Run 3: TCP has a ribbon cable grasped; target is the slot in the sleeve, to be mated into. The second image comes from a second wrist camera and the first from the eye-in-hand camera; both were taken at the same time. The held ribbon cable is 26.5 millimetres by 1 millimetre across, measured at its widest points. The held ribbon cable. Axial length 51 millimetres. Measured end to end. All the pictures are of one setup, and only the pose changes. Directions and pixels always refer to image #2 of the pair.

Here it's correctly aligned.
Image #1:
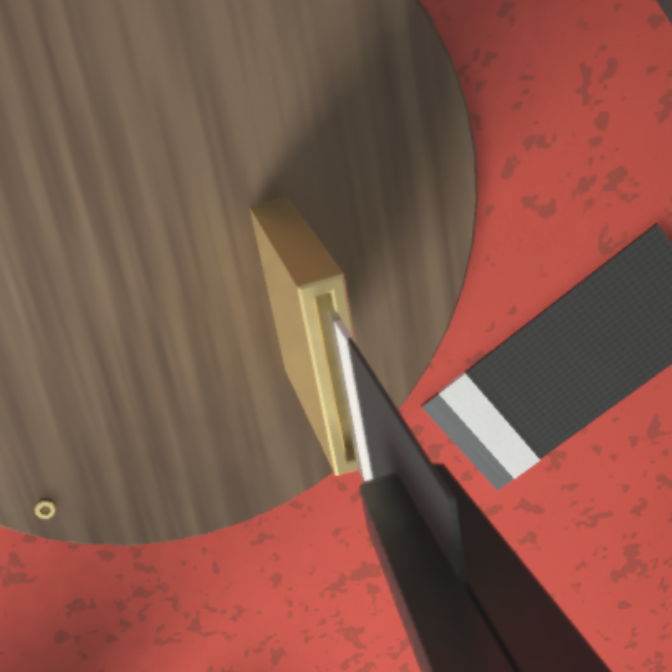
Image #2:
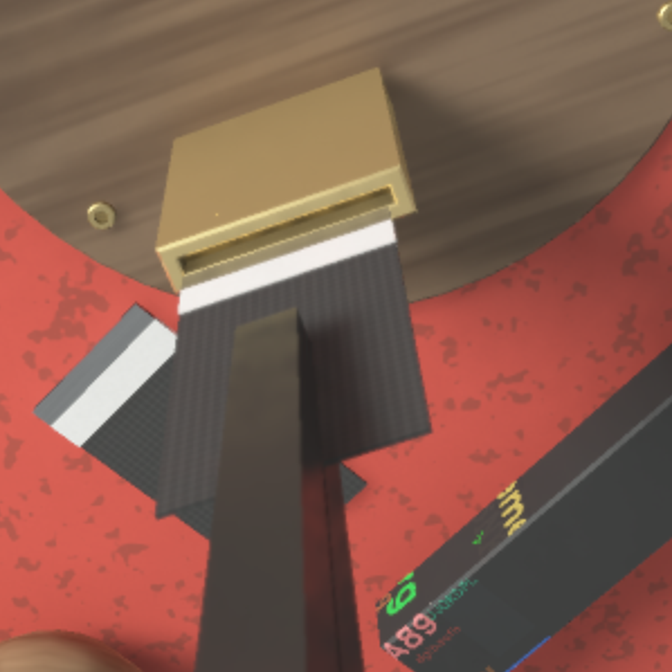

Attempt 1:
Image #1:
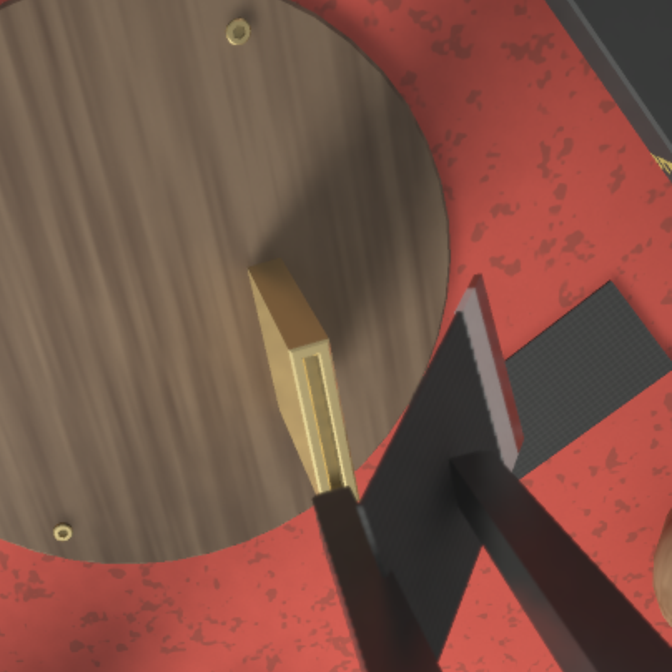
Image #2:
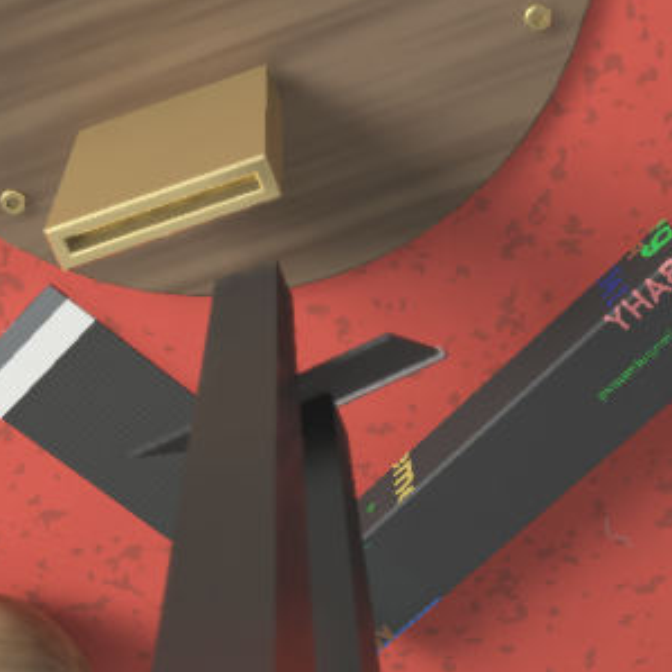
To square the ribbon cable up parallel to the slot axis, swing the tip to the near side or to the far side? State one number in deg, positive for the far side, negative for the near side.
-30
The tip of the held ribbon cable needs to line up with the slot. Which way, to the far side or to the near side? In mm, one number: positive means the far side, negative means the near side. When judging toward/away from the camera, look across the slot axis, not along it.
-12.9
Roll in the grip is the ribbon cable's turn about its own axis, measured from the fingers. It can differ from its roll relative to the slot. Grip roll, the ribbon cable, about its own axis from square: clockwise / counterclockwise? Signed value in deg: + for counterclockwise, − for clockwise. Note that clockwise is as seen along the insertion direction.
+8
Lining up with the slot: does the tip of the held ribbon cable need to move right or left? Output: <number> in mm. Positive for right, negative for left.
-25.2

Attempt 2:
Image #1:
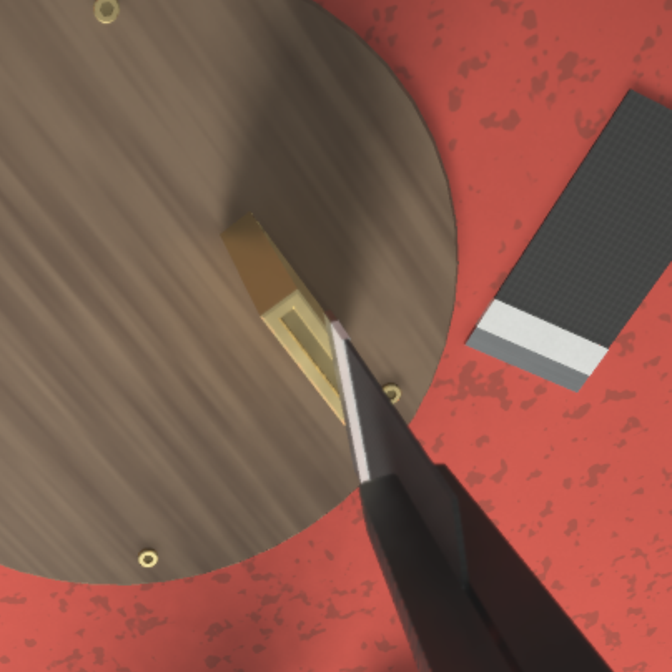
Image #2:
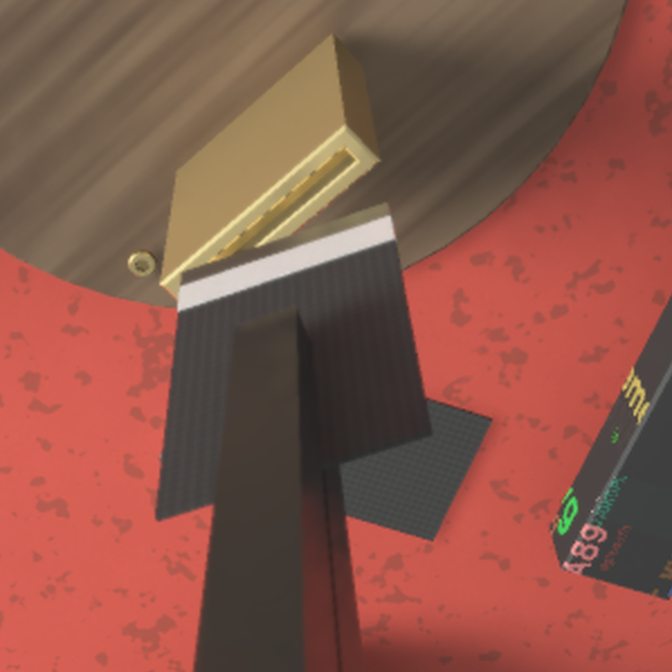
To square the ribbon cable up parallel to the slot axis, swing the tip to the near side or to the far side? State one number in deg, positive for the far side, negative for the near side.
+1
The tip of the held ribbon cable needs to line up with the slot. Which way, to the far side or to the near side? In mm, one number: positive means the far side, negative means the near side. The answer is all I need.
+1.8
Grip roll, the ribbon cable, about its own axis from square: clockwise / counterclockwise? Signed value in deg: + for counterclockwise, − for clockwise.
0
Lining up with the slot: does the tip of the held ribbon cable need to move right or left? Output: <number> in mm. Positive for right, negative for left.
-2.0

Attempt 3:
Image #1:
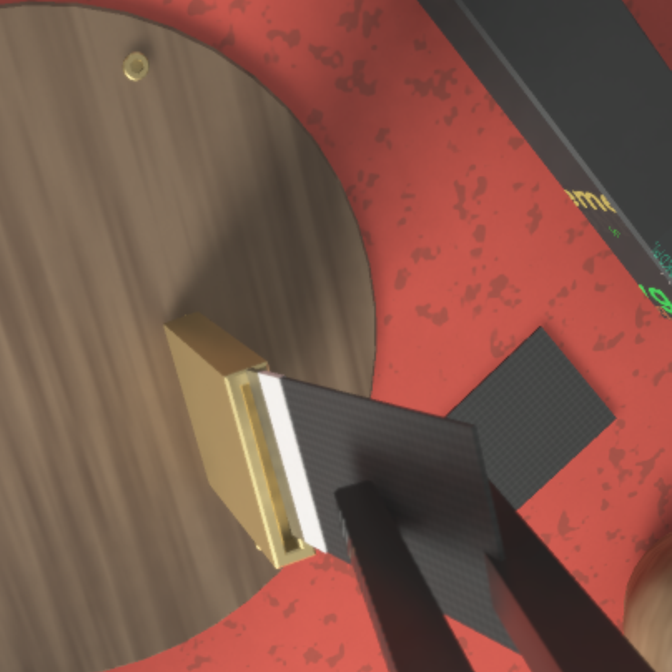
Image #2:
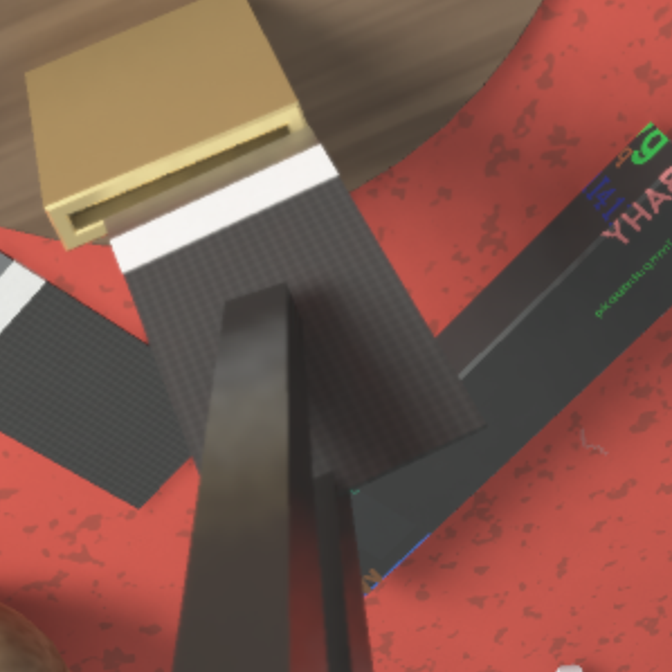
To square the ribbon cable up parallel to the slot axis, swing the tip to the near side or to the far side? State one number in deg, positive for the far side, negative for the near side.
+10
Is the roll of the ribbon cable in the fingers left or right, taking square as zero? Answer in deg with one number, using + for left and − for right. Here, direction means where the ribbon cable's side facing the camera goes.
+2
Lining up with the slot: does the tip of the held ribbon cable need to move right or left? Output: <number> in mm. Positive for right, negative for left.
-3.0

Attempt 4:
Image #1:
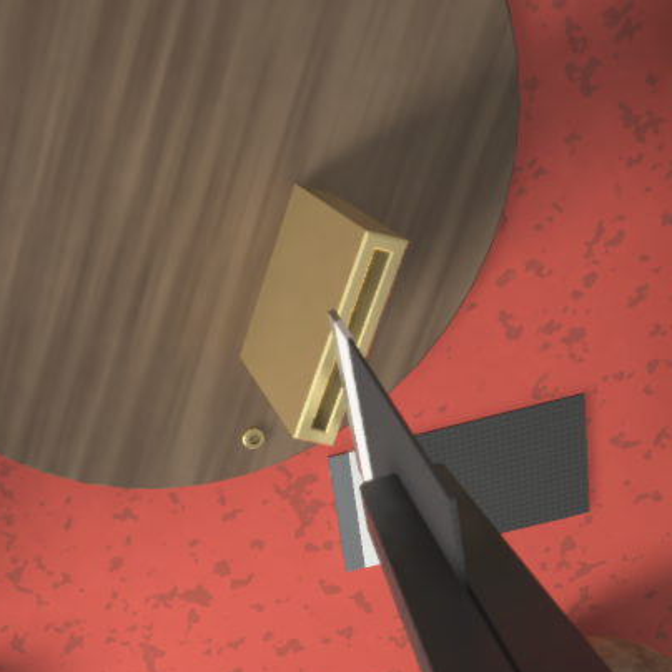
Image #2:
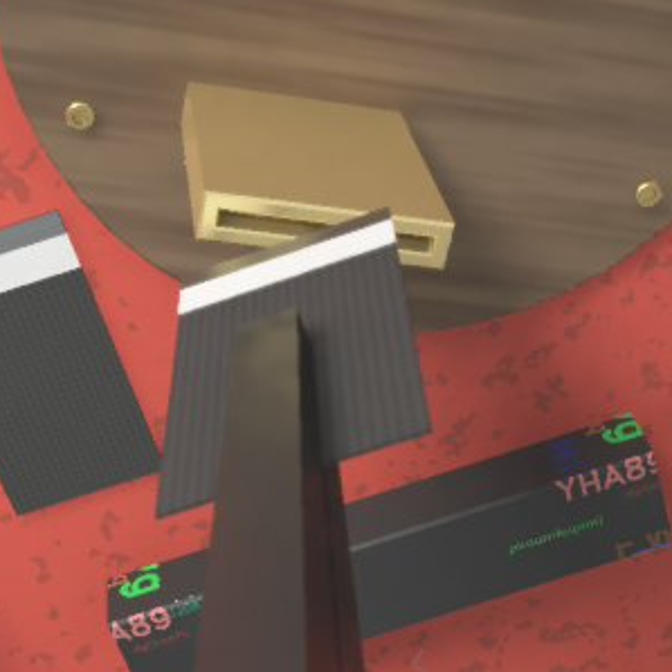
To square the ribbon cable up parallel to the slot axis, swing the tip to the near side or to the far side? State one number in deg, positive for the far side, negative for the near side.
-3
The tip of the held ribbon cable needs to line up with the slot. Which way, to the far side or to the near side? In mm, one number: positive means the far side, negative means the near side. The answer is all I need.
+2.5
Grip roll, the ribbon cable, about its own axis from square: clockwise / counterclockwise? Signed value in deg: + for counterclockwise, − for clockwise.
0
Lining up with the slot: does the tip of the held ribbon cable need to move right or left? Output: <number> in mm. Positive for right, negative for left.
+5.2

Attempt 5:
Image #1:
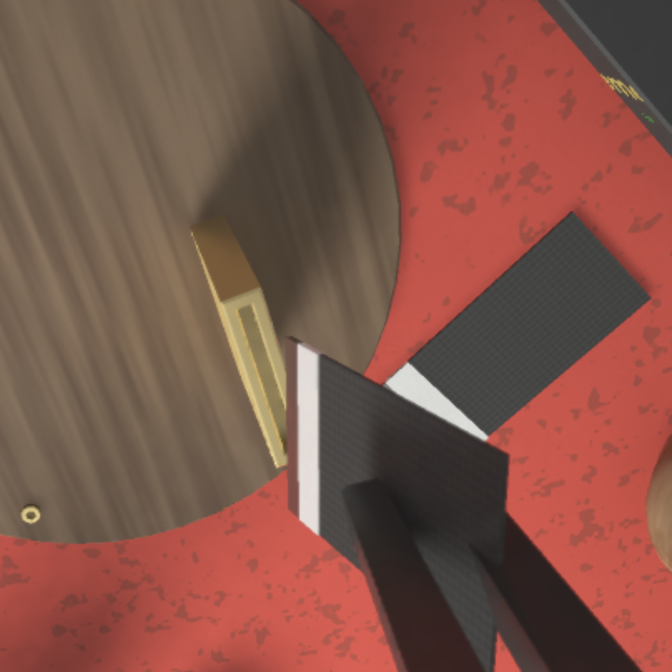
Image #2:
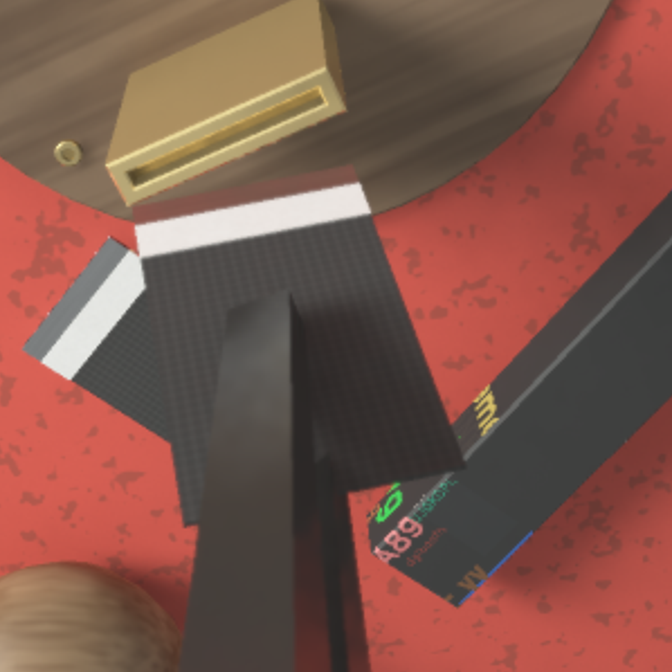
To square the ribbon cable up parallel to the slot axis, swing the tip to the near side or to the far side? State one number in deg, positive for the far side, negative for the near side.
+12
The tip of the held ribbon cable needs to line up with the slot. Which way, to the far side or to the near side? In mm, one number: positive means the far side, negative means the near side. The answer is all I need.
+1.4
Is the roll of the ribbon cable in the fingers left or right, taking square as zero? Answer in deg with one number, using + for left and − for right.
-12
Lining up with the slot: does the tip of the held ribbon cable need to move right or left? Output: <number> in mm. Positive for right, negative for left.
-2.6
